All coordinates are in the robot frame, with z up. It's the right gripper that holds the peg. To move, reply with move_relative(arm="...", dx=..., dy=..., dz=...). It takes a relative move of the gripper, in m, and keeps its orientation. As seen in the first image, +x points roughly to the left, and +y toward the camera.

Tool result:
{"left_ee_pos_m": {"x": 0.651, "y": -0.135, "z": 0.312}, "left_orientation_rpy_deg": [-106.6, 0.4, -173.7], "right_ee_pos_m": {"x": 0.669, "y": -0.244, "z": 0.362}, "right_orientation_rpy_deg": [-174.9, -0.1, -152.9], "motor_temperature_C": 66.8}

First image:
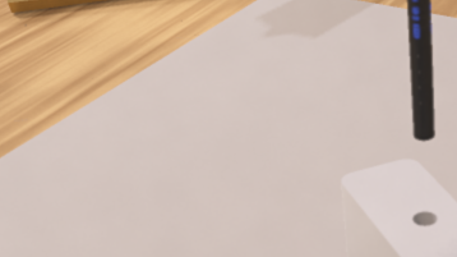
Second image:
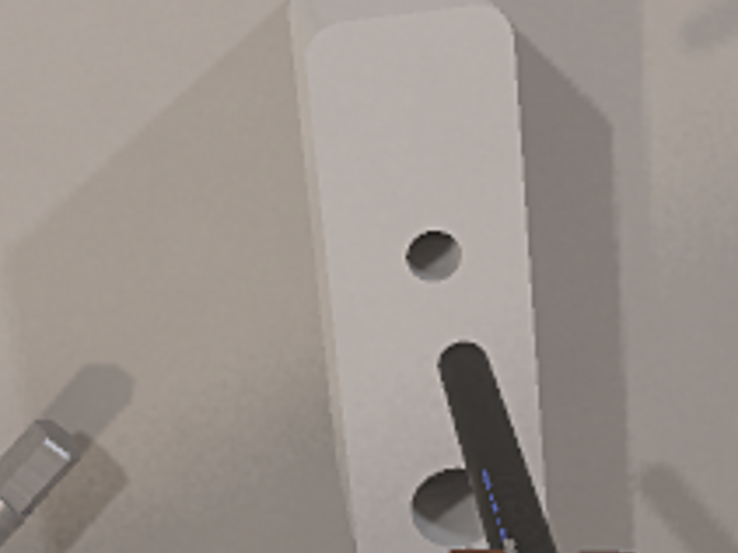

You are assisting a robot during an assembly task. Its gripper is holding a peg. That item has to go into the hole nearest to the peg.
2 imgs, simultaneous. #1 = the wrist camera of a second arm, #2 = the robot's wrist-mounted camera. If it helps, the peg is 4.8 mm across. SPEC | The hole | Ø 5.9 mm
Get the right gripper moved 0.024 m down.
move_relative(arm="right", dx=0.000, dy=0.000, dz=-0.024)
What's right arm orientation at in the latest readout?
[-174.9, -0.1, -152.9]
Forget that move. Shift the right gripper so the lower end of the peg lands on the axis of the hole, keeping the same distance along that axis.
move_relative(arm="right", dx=0.000, dy=-0.002, dz=0.000)
